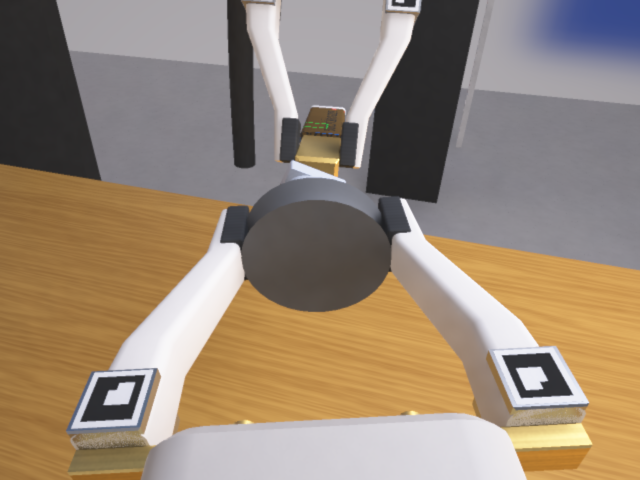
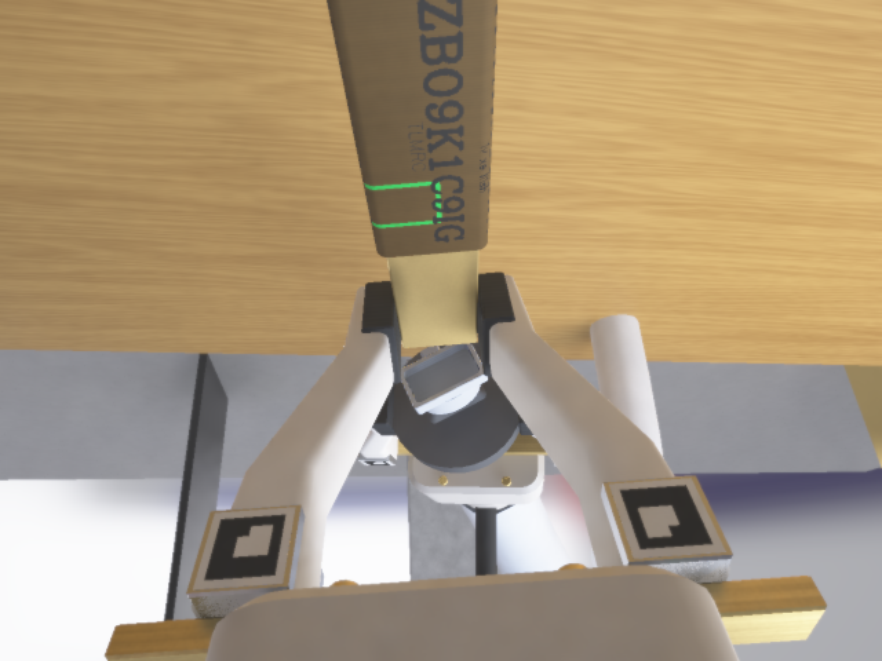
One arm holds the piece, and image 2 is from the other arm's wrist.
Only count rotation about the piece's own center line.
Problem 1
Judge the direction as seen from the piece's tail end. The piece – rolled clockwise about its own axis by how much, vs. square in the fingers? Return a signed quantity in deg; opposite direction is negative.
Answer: 27
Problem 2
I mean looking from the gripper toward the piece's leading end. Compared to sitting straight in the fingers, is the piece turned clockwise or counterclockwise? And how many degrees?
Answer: clockwise, 27°
